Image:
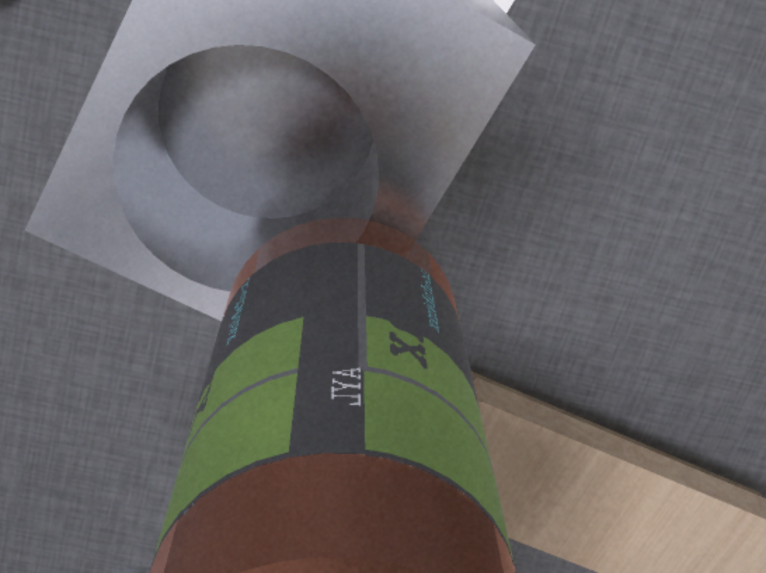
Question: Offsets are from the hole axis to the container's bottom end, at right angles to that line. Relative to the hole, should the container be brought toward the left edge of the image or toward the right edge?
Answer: It should be brought toward the left edge.
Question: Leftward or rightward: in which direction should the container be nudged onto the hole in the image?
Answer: Leftward
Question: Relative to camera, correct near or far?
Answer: Near
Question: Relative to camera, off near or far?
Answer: Far
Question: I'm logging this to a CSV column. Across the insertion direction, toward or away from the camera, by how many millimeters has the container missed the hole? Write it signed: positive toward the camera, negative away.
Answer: -24.7
